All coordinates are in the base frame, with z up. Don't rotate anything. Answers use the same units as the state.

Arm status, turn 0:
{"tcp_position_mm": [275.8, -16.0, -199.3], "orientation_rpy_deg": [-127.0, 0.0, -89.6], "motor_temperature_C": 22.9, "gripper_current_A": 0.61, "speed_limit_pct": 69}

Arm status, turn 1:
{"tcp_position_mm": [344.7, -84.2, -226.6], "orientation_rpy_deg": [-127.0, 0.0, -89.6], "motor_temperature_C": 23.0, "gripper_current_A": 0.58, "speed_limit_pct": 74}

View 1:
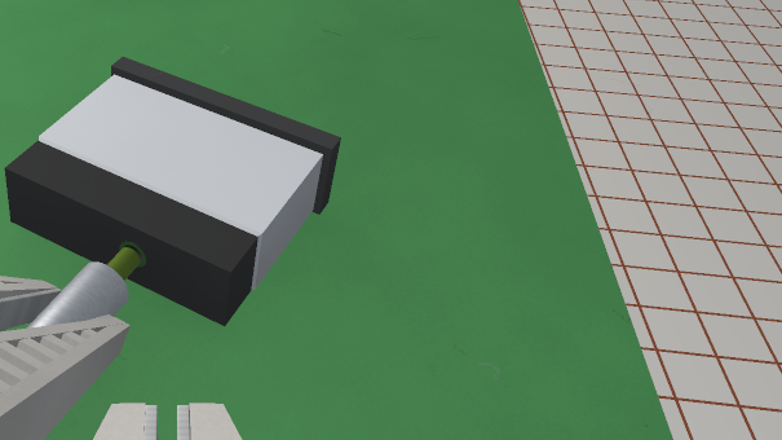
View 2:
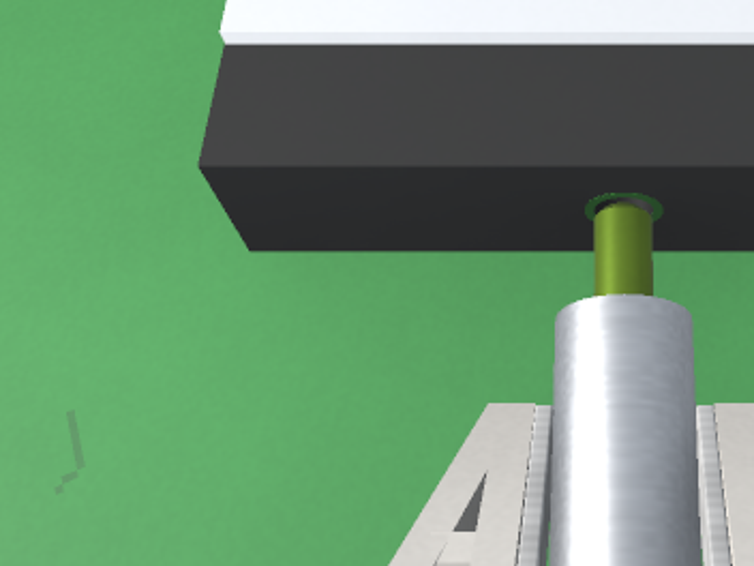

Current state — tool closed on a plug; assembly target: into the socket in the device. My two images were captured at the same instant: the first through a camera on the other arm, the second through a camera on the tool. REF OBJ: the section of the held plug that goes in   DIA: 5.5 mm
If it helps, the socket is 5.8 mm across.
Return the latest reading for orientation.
[-127.0, 0.0, -89.6]

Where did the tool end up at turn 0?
[275.8, -16.0, -199.3]

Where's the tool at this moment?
[344.7, -84.2, -226.6]
